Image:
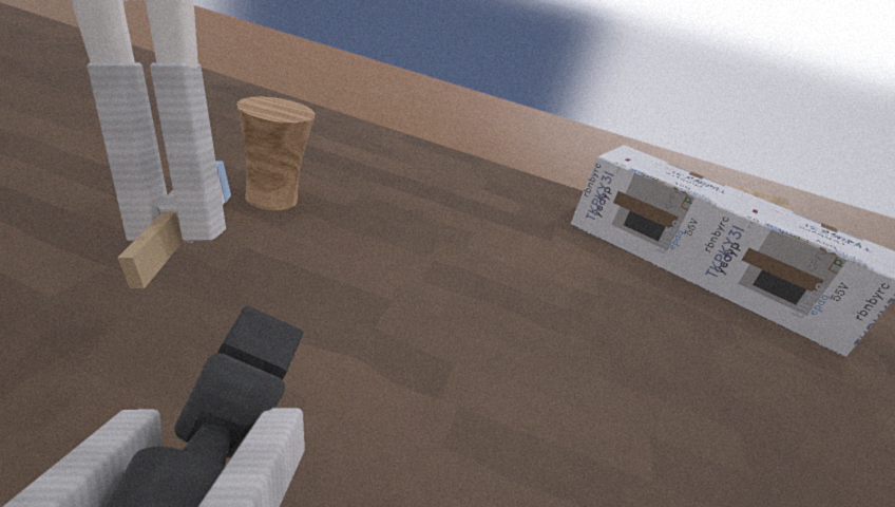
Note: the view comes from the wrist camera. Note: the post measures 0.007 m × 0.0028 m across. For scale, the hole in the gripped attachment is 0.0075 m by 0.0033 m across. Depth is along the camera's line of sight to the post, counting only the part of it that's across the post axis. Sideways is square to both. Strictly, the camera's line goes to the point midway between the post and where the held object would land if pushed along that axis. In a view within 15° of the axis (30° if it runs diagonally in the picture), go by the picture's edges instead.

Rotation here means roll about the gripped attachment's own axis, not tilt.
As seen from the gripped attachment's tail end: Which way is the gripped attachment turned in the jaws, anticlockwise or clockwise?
Clockwise
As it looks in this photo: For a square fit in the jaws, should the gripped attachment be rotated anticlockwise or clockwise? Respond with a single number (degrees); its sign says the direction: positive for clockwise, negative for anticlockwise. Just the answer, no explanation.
-31
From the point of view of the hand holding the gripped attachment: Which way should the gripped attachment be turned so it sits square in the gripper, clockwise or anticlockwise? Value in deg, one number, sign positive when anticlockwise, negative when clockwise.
31
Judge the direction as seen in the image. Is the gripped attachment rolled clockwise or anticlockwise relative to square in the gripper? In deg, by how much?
Clockwise, 31 degrees
